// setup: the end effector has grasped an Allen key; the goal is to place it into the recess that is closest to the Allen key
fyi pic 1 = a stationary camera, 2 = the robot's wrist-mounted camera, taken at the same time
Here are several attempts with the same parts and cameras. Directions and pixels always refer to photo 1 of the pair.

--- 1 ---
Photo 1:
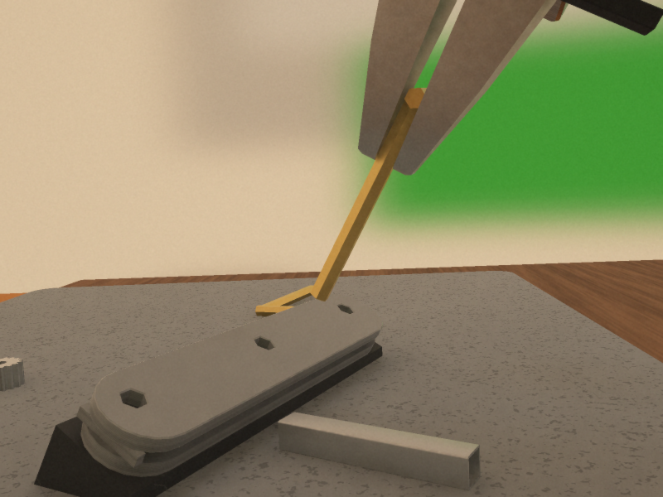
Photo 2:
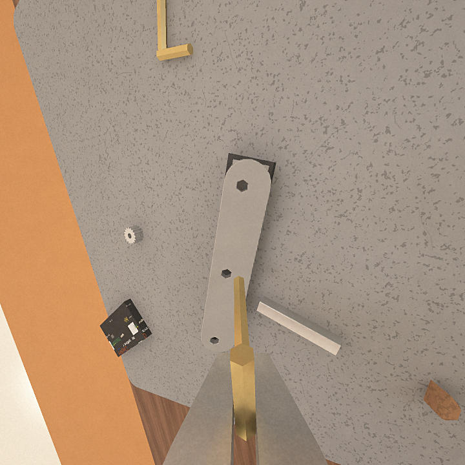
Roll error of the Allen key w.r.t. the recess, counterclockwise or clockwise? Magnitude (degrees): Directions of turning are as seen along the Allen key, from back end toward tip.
12.6° counterclockwise
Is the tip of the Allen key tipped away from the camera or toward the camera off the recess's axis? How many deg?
0.7° away
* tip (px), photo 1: (318, 296)
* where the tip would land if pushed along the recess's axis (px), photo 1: (295, 347)

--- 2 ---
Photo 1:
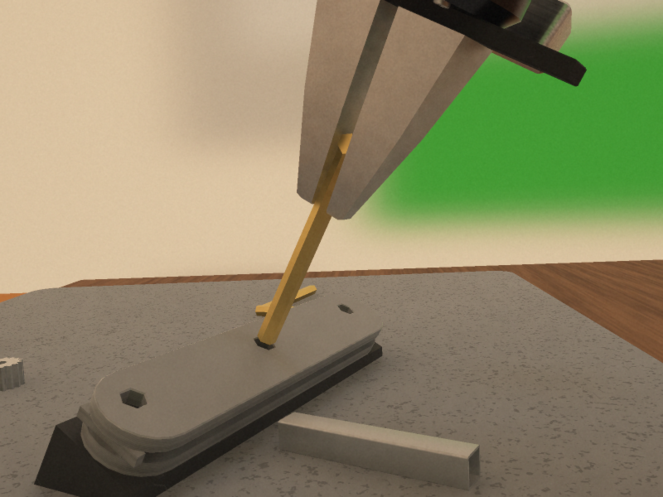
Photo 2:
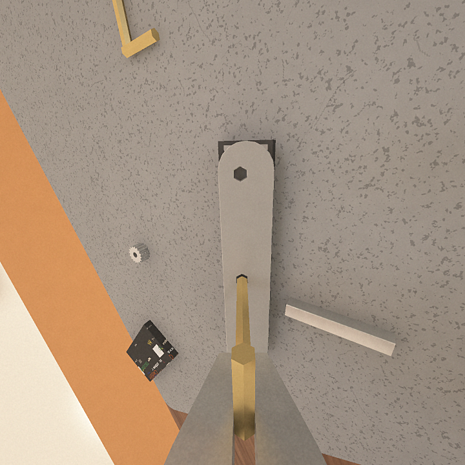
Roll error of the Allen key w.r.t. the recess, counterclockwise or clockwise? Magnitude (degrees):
0.0°
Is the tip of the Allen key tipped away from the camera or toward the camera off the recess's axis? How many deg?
0.0°
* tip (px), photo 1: (265, 340)
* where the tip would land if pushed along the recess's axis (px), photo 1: (264, 342)

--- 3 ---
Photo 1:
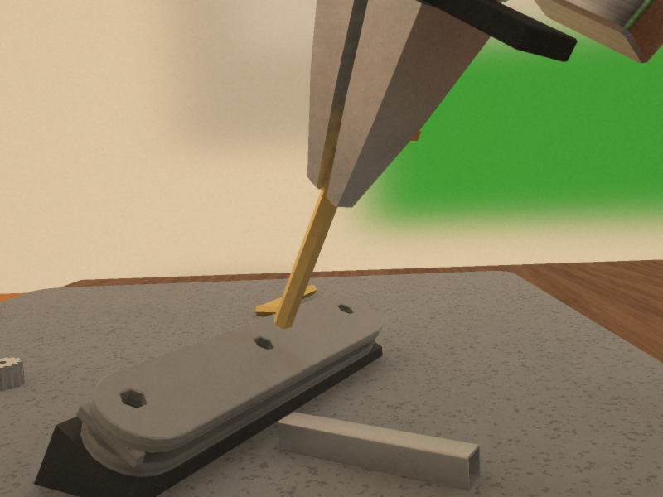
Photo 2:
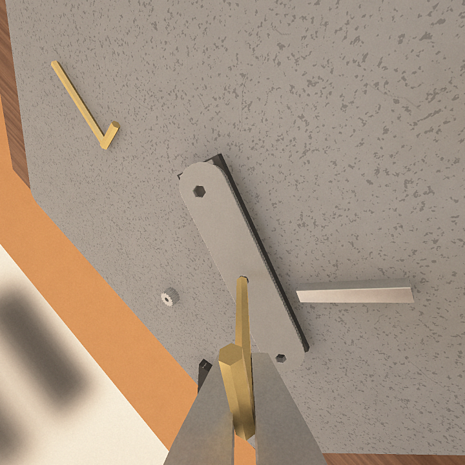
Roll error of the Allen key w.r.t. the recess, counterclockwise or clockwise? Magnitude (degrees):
17.2° clockwise
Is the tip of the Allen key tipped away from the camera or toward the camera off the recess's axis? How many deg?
8.0° away
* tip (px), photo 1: (282, 324)
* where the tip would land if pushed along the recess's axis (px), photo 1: (273, 342)

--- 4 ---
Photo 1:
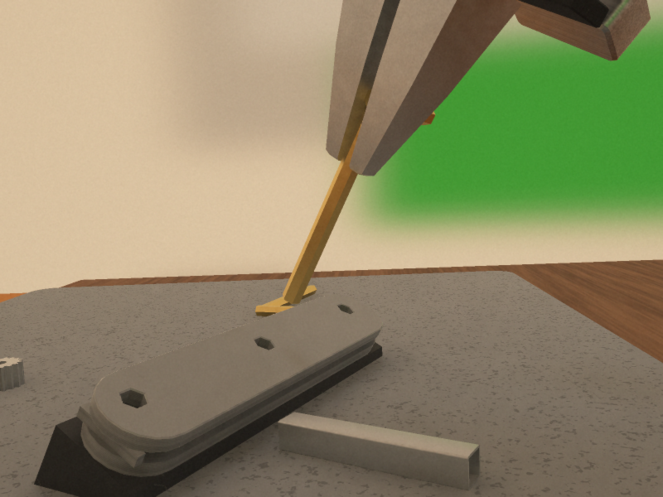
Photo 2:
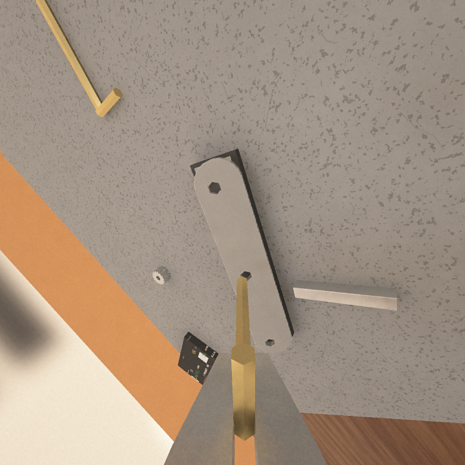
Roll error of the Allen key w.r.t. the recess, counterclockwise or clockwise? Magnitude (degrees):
16.8° clockwise
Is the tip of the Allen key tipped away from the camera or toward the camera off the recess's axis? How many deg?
0.3° toward
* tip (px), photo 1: (290, 299)
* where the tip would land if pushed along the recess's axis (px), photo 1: (274, 336)

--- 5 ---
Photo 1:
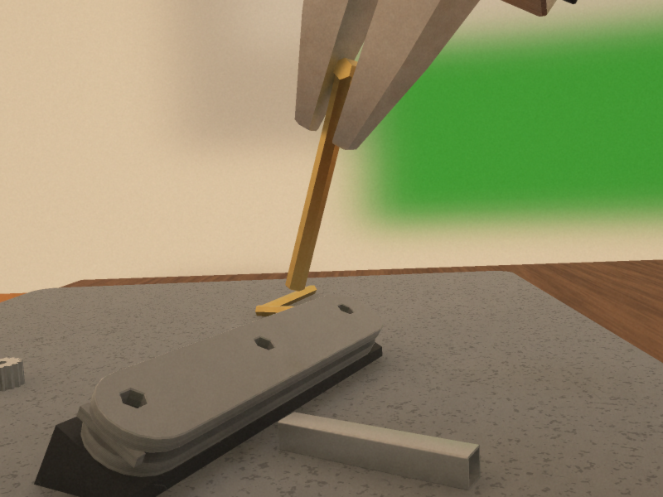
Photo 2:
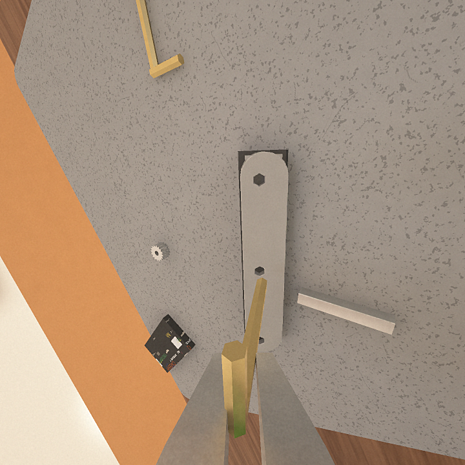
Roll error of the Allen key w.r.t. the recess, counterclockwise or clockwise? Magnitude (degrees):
1.0° clockwise
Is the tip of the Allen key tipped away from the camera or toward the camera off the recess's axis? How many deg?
5.0° toward
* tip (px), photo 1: (294, 288)
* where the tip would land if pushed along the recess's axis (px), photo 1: (272, 339)
